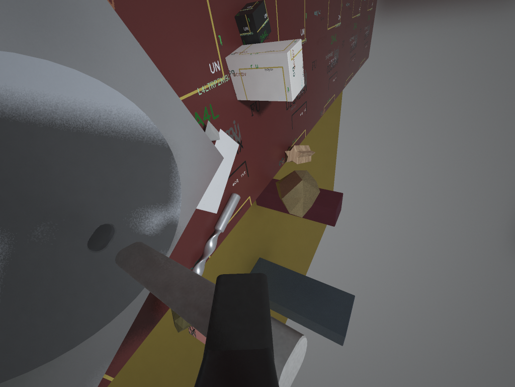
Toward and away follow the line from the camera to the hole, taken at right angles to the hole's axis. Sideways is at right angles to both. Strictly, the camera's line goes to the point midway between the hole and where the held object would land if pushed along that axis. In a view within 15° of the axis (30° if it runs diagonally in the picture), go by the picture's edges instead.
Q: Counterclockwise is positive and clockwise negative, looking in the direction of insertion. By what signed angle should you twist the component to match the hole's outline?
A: +37°

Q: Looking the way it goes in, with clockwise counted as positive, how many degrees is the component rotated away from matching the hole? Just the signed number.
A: +37

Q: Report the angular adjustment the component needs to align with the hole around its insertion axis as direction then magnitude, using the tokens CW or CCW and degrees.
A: CCW 37

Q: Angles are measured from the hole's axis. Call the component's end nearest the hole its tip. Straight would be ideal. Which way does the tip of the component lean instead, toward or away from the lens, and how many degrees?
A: Away from the lens, 10°
